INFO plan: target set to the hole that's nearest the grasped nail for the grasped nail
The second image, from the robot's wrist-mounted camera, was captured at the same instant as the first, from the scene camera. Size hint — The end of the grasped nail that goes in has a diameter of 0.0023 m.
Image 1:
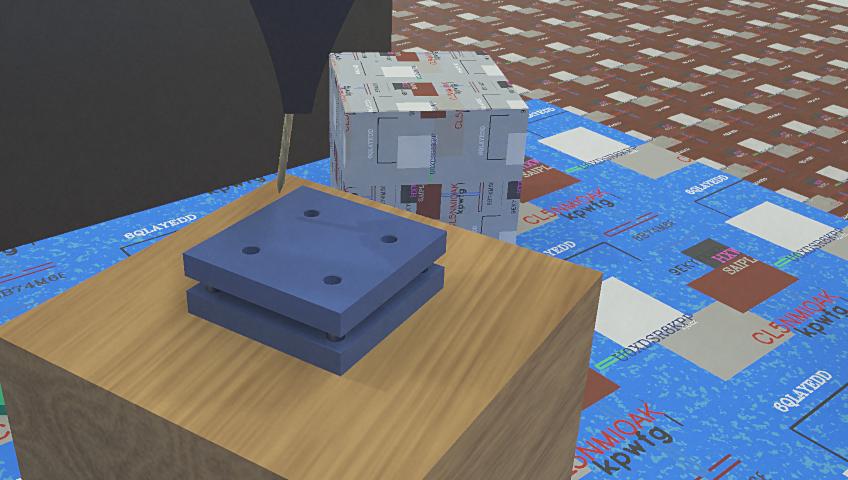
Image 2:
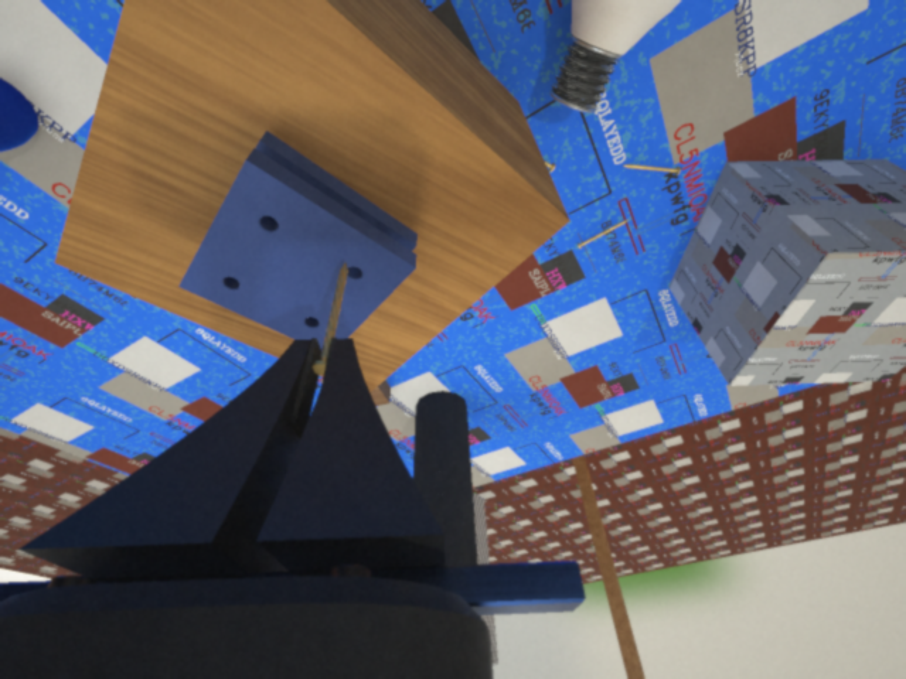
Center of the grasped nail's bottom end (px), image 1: [279, 193]
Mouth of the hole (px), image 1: [311, 212]
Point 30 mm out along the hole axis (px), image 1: [309, 119]
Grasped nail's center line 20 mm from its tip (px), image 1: [287, 131]
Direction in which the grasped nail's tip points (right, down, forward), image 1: [-0.19, 0.86, 0.48]
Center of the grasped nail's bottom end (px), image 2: [345, 262]
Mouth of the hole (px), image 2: [354, 273]
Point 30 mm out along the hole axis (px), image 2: [339, 342]
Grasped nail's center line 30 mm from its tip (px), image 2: [327, 348]
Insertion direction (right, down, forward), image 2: [-0.04, -0.71, 0.70]
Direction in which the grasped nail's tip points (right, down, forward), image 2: [0.00, -0.80, 0.60]
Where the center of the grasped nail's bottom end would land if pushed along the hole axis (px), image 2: [349, 248]
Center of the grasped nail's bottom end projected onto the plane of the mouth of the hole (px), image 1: [279, 214]
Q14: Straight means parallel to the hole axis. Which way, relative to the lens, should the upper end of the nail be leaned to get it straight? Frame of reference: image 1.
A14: Away from the lens
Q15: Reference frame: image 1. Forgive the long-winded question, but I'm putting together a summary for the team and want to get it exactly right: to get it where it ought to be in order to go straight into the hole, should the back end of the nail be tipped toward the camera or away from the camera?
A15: Away
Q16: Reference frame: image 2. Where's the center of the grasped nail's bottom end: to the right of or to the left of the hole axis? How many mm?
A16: Left, 3 mm
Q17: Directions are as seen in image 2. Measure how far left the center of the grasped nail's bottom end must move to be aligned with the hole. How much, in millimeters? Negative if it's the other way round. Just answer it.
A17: -3
